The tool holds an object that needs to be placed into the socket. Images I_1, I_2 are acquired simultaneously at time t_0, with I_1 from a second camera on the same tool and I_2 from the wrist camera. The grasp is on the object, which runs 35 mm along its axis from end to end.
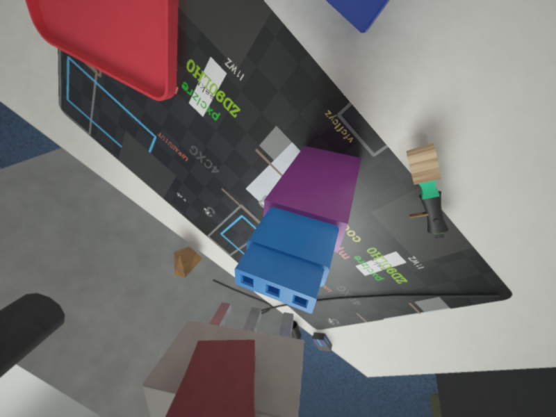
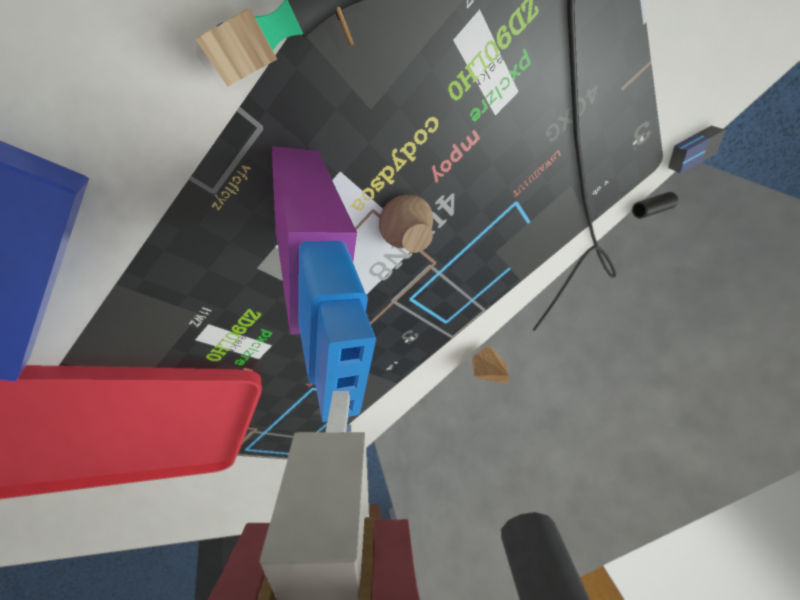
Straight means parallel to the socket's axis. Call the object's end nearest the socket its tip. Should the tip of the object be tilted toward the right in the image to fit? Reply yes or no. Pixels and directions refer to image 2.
no
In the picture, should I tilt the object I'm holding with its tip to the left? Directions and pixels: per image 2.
Yes
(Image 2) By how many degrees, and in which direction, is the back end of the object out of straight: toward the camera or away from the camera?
12°, toward the camera
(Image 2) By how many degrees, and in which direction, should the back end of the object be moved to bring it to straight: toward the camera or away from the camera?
12°, away from the camera
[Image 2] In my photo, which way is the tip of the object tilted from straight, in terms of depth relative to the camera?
Away from the camera
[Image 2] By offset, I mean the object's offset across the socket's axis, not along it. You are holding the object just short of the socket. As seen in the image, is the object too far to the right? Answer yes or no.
No
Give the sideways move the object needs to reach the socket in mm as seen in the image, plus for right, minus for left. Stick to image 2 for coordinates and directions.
+3.3 mm
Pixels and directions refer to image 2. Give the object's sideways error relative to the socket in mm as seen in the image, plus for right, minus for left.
-3.3 mm
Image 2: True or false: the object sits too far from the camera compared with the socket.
True
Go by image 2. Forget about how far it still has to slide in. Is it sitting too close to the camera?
No
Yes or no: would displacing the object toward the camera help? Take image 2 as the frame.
Yes
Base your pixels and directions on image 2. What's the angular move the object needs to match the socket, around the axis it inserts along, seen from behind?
8 degrees clockwise
